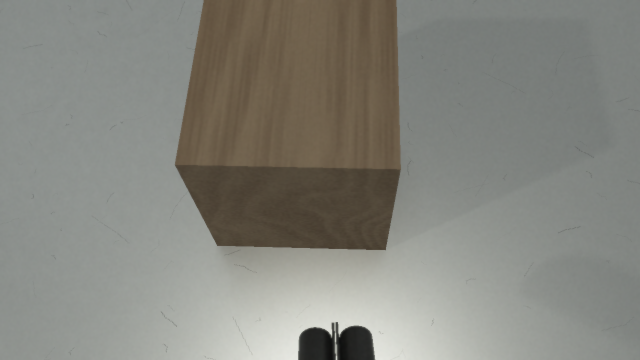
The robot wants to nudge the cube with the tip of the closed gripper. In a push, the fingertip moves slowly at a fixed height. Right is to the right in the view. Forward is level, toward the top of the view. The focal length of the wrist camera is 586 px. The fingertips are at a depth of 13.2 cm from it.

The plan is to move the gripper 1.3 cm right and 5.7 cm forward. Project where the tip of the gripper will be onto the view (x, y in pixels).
(382, 126)

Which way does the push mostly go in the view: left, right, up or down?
up

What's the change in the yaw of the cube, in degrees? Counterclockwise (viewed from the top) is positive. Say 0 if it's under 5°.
23

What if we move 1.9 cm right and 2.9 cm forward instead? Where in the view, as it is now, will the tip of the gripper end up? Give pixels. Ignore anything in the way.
(412, 223)

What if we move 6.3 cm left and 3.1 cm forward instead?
(85, 219)

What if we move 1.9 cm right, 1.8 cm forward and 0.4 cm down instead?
(411, 270)
